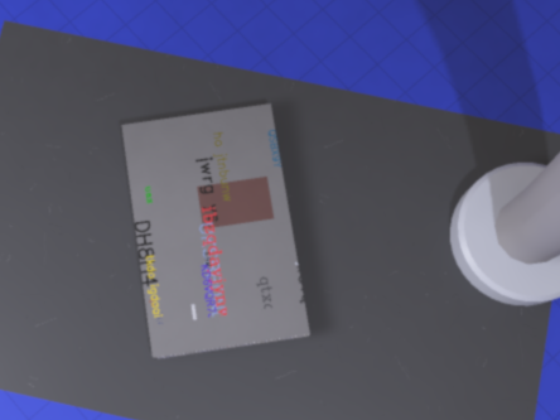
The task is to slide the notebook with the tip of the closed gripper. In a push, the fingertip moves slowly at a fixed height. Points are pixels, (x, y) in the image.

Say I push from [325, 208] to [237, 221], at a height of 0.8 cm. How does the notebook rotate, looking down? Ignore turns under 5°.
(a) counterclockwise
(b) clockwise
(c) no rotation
c
